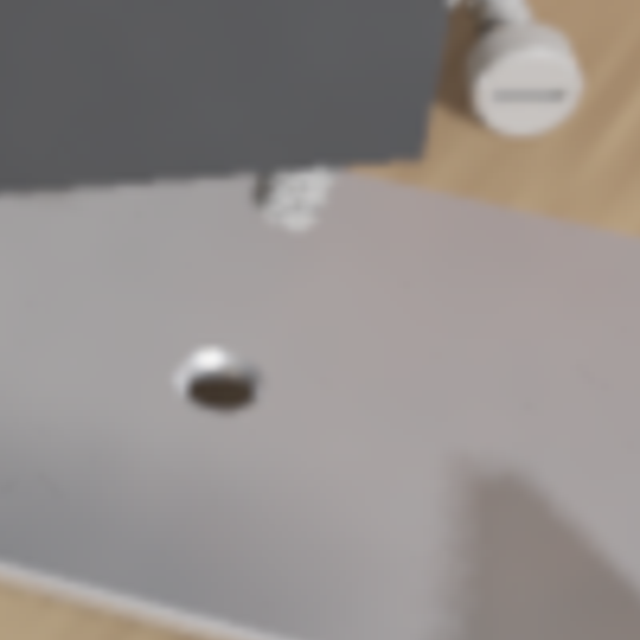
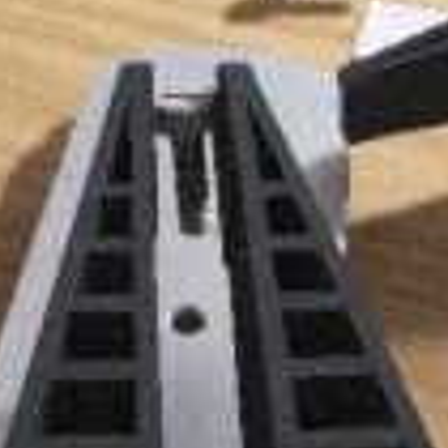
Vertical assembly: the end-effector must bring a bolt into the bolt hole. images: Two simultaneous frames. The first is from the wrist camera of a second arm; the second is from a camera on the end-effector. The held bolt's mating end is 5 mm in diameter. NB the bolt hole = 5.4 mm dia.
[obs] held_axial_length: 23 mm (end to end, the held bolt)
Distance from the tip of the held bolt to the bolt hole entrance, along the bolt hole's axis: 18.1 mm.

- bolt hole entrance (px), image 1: (221, 382)
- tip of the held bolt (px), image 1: (283, 206)
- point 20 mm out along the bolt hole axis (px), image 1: (245, 167)
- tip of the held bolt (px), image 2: (195, 229)
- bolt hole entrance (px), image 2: (187, 320)
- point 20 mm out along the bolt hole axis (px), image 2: (187, 235)
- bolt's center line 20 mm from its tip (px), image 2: (184, 111)
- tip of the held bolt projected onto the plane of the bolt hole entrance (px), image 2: (195, 305)
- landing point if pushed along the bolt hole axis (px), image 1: (259, 400)
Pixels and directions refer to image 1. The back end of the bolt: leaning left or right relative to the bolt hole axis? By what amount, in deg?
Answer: Unclear from this view: probably between 12° left and 18° right. I'd look again from closer, or from another side.
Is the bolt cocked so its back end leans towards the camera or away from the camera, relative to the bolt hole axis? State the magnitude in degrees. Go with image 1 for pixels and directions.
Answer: Can't tell exactly from this view: somewhere between 14° towards and 16° away. I'd look again from closer, or from another side.
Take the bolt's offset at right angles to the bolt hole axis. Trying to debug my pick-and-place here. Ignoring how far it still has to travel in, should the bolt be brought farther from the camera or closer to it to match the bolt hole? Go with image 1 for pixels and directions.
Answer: Farther
